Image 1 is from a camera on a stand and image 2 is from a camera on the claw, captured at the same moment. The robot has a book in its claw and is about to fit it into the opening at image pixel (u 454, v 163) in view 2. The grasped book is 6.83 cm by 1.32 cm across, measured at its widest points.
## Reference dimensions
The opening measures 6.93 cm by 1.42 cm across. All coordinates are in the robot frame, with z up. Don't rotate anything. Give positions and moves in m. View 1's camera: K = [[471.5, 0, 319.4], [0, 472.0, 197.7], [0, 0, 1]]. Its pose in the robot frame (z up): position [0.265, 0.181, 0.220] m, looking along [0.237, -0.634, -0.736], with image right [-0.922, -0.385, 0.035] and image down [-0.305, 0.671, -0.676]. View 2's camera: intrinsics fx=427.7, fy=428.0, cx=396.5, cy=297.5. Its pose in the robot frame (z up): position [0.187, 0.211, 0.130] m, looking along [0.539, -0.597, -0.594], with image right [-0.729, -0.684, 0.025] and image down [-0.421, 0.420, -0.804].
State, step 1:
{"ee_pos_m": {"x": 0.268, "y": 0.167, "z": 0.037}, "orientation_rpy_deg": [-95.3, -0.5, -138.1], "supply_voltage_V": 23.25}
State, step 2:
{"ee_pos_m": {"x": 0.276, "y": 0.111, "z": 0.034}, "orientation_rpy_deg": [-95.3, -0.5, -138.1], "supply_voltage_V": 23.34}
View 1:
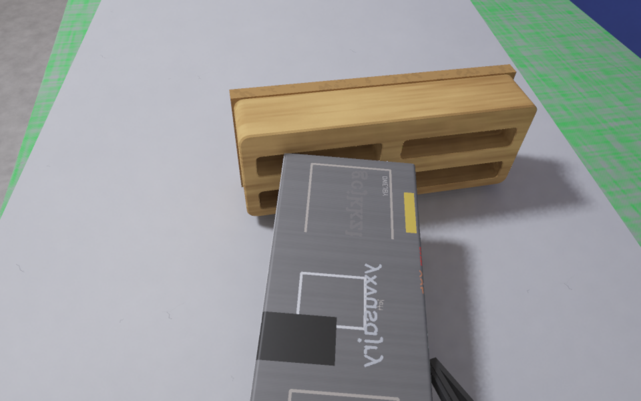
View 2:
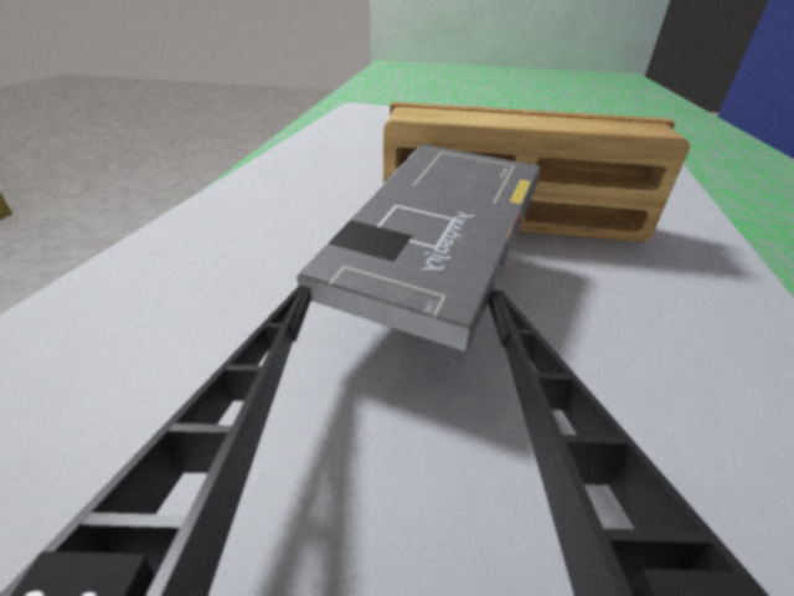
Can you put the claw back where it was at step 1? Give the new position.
{"x": 0.268, "y": 0.167, "z": 0.037}
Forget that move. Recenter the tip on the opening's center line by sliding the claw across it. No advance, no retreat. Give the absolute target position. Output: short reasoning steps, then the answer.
Now at {"x": 0.276, "y": 0.111, "z": 0.034}
Move by {"x": 0.011, "y": 0.007, "z": -0.003}
x: 0.276 + 0.011 = 0.287
y: 0.111 + 0.007 = 0.118
z: 0.034 - 0.003 = 0.031
Final answer: {"x": 0.287, "y": 0.118, "z": 0.031}
